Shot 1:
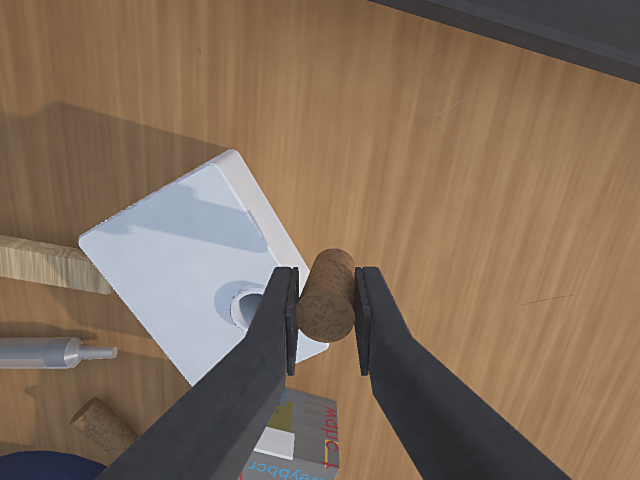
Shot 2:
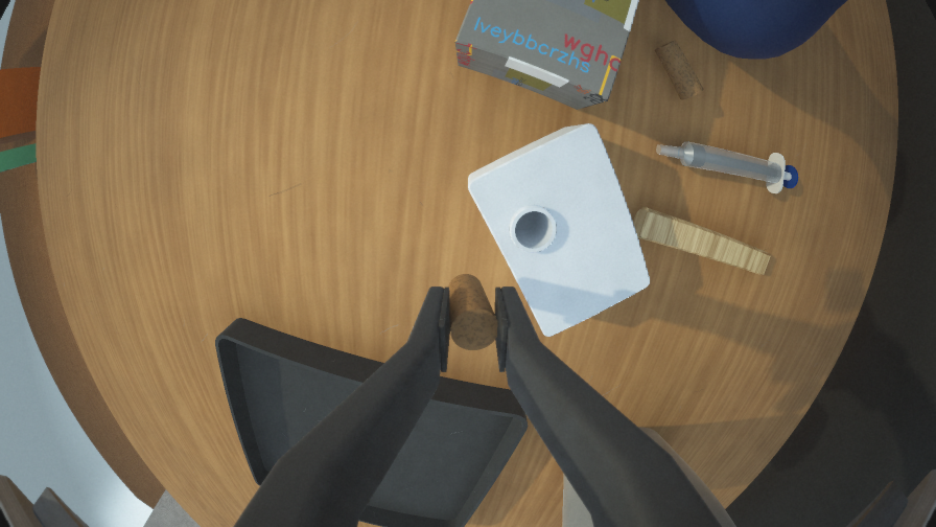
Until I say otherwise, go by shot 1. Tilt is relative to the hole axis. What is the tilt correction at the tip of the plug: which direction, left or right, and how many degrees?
Left, 6.4°

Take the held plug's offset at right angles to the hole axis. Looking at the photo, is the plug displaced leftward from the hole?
No

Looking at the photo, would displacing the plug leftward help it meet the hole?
Yes

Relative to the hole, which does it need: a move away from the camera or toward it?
away
